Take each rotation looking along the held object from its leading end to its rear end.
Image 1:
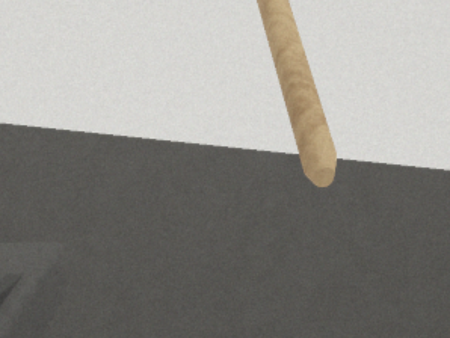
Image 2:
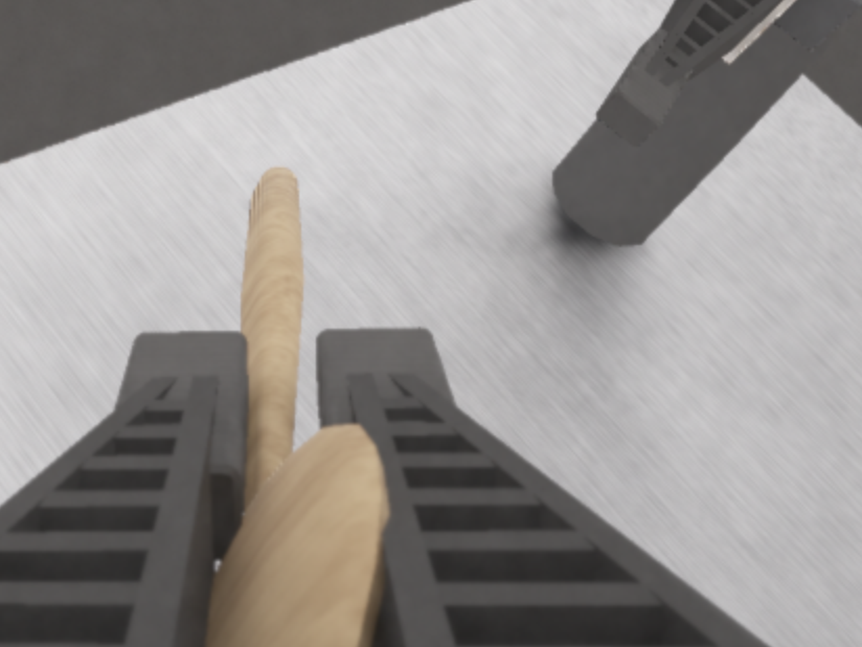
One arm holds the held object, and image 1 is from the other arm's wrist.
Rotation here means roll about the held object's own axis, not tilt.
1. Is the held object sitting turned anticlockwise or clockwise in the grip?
anticlockwise
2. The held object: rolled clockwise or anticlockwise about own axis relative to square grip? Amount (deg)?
30 deg anticlockwise
